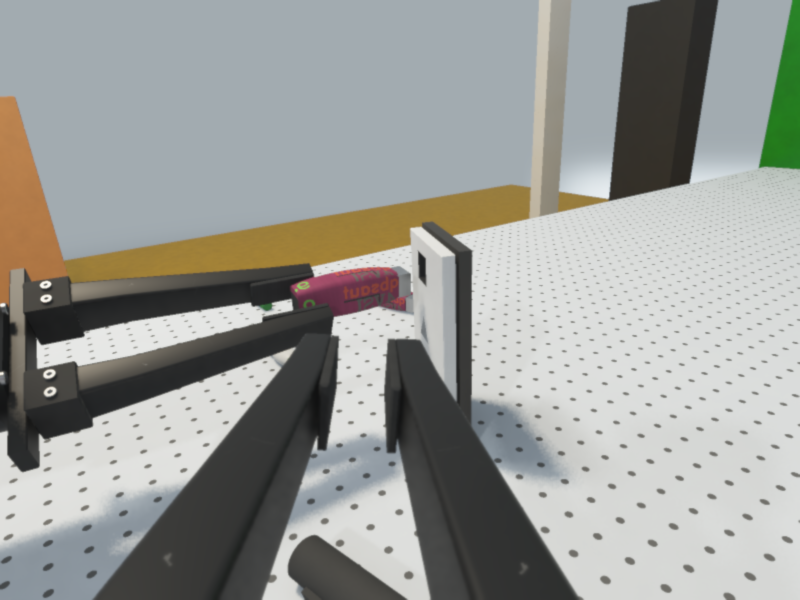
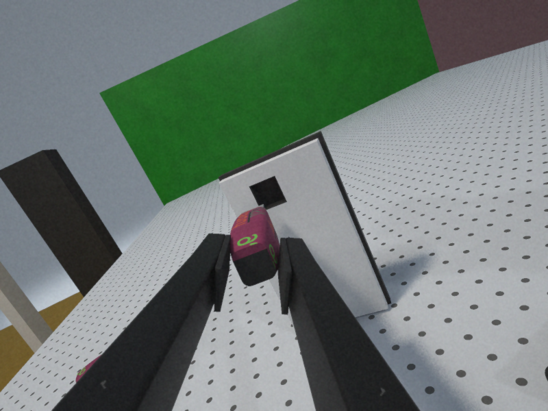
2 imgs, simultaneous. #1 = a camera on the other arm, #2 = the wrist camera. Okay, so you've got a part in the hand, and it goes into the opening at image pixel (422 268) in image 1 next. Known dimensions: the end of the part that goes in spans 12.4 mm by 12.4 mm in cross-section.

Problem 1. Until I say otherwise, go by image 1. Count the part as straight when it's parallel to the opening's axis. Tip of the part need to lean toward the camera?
Yes

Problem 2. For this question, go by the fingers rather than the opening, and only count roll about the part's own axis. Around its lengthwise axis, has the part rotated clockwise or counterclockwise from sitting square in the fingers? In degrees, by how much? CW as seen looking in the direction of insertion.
counterclockwise, 26°

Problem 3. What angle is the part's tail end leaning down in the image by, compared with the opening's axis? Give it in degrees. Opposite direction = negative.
4

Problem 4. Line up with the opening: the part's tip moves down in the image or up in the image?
up

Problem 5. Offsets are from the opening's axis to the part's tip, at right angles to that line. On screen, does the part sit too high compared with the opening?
No

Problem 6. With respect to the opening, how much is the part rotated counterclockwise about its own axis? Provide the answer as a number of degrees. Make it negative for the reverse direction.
-3

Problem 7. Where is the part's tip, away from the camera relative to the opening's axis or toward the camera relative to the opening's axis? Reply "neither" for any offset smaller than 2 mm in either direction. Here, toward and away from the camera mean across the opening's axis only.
away

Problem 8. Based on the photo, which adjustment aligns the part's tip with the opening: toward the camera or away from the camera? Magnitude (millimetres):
toward, 11.5 mm

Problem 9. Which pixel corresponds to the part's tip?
(405, 280)

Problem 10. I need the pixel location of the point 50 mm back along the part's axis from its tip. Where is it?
(315, 298)

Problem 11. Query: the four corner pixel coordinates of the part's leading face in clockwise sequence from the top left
(400, 266), (410, 273), (410, 294), (400, 286)

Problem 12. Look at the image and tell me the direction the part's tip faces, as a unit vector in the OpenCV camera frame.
[0.89, -0.20, 0.41]

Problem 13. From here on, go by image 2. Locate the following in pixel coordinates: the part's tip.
(256, 218)

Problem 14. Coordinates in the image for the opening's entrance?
(267, 194)

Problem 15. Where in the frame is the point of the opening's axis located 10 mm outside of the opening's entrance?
(264, 200)

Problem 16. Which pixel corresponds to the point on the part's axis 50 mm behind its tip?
(254, 254)

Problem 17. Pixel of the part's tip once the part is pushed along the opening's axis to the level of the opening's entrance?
(259, 214)

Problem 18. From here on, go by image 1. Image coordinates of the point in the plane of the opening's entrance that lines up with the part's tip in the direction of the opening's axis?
(418, 278)
